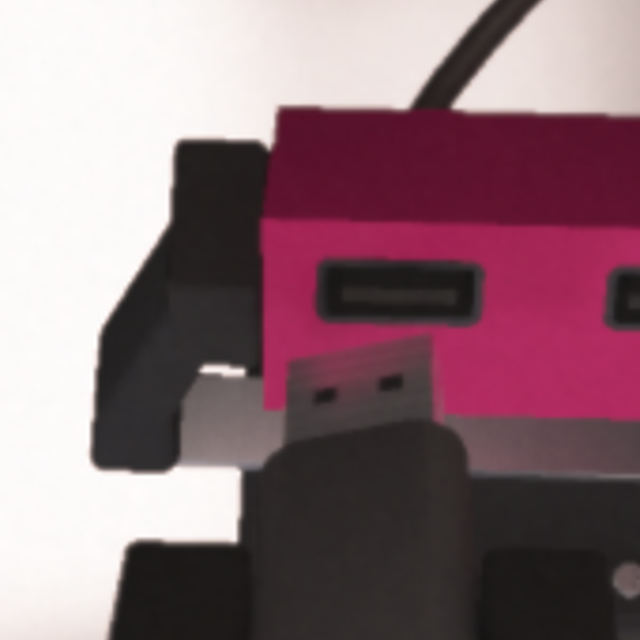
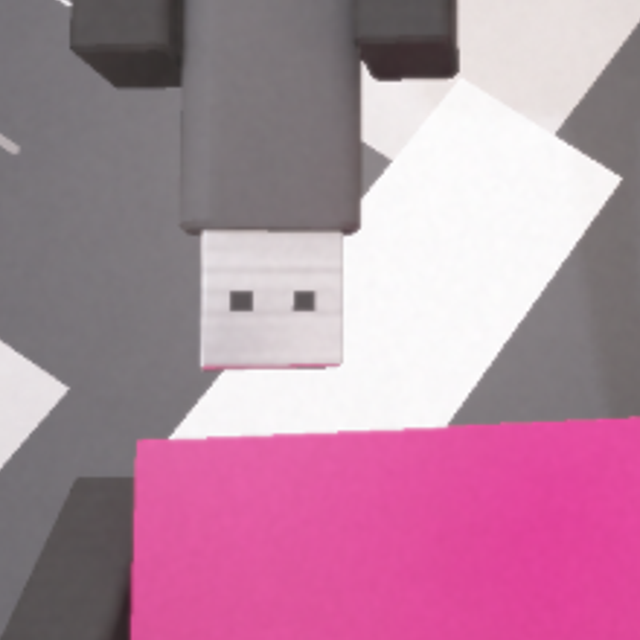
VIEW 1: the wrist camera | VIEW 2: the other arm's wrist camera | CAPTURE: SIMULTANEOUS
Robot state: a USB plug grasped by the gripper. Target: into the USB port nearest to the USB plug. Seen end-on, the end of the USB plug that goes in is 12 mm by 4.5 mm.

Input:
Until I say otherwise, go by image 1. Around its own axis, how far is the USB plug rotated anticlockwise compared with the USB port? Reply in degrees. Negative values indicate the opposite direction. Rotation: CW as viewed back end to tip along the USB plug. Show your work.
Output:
Across its tip, its midline runs from (294, 379) to (437, 351)
Matched to the USB port, that would run from (291, 364) to (439, 367)
So it's rolled about 15° anticlockwise
Final answer: 15
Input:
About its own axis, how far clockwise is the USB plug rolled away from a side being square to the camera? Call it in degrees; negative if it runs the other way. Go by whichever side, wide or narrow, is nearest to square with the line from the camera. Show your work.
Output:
Across its tip, its midline runs from (294, 379) to (437, 351)
Square to the camera, that would run from (291, 365) to (439, 366)
So it's rolled about 14° anticlockwise
Final answer: -14
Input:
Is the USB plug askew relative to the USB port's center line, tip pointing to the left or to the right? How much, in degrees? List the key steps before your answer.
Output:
Tip at (365, 365)
20 mm back along its center line: (363, 538)
If it were straight, that would be at (360, 528)
The difference has a component of 3.4 px to the right
At about 13.84 px/mm, that's 3.4 / 13.84 = 0.2 mm
Its back end leans asin(0.2 / 20) = 1° that way, so its tip points to the left
Final answer: 1° left
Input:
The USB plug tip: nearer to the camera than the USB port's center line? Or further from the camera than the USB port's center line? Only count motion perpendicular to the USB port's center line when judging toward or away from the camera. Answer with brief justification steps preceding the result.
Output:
Image 1: tip at (365, 365), USB port at (399, 292)
Image 2: tip at (270, 368), USB port at (307, 440)
Let g be the gap along the axis, d the offset away from image 1's camera, and s the offset to the right in image 1
s ≈ -2.7 mm
In image 1 it looks 6.0 mm out along the axis: 0.55 g + 0.83 d + 0.01 s = 6.0
In image 2 it looks 6.3 mm out along the axis: 1.0 g + 0.05 d + 0.01 s = 6.3
Solving: g = 6.2 mm, d = 3.2 mm
Final answer: Further
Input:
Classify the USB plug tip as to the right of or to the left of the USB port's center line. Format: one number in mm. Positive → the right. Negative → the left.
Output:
-2.7
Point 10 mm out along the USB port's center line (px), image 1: (399, 362)
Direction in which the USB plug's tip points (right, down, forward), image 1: [-0.01, -0.55, 0.84]
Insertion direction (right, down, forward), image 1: [0.01, -0.50, 0.86]
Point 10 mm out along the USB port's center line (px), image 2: (307, 327)
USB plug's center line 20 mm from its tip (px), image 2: (272, 144)
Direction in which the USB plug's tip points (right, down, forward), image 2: [0.03, 0.98, -0.17]
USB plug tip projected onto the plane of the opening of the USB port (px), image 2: (270, 440)
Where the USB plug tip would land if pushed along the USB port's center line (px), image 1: (366, 323)
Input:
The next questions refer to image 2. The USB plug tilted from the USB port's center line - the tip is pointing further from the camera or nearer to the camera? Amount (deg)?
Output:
3° further
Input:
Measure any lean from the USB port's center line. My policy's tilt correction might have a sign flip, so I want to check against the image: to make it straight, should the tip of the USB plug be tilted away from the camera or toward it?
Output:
The tip should be tilted toward the camera.
